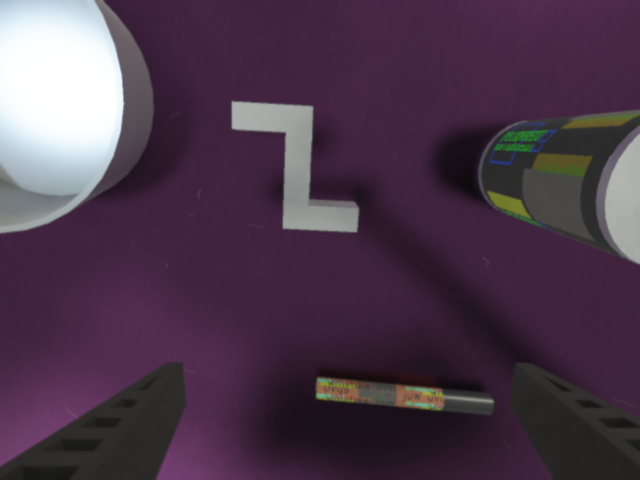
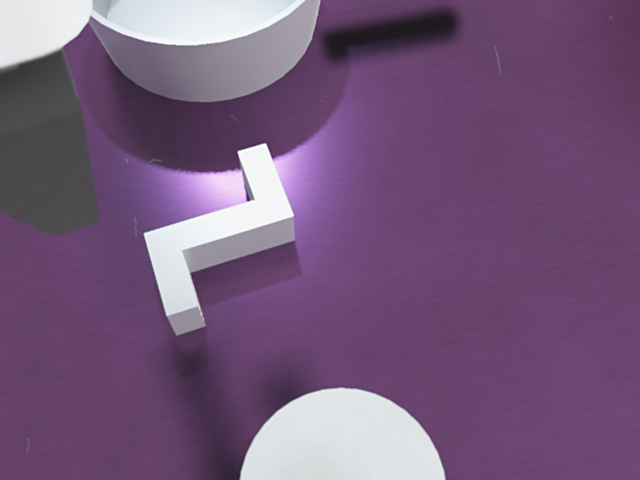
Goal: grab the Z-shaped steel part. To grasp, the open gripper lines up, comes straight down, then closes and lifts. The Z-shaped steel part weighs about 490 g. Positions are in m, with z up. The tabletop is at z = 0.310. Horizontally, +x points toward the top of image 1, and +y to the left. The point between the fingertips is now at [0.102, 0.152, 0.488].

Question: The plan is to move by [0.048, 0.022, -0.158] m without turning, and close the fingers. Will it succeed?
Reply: Yes.

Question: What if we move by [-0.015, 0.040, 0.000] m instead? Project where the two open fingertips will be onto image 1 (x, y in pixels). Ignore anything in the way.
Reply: [48, 430] and [367, 430]

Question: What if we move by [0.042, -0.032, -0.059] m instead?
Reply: [304, 202] and [530, 204]

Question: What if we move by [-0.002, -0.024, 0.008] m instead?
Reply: [265, 408] and [614, 408]
